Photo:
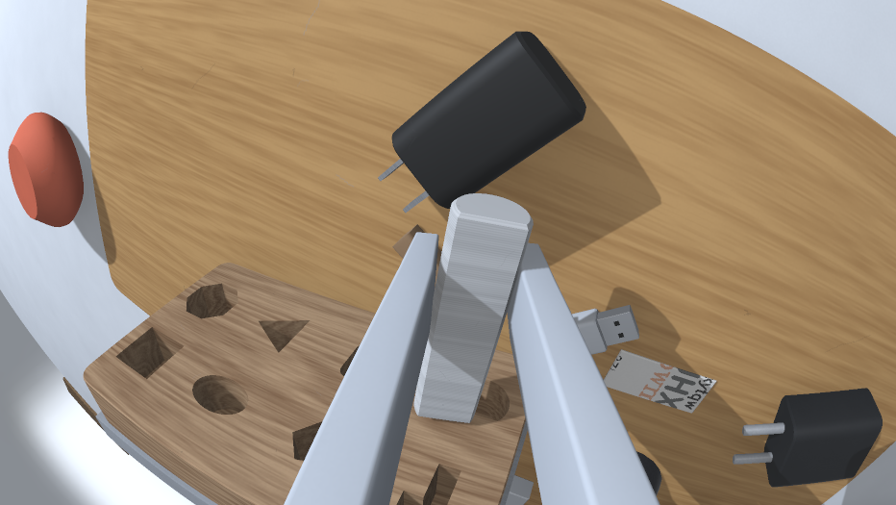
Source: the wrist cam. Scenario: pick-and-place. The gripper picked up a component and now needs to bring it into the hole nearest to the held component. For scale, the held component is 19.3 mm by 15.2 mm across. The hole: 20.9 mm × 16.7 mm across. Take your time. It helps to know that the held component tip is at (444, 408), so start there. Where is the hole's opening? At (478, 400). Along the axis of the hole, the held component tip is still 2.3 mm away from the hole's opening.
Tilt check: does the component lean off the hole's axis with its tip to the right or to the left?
left
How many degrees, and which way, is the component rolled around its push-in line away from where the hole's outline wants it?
17° counterclockwise.
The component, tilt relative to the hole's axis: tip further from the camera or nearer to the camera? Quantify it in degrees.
1° nearer
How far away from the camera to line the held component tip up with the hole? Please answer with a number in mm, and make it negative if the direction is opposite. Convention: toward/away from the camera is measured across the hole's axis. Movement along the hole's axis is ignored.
7.4
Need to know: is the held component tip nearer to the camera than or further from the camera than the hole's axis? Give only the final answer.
nearer
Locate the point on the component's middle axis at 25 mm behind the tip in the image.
(458, 352)
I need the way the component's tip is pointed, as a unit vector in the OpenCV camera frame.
[-0.20, 0.86, 0.46]
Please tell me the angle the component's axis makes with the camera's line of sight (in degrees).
40
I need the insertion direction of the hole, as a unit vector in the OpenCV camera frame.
[-0.11, 0.87, 0.47]
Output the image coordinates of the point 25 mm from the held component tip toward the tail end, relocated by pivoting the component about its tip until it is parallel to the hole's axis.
(450, 351)
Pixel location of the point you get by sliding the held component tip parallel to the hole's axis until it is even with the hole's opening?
(443, 412)
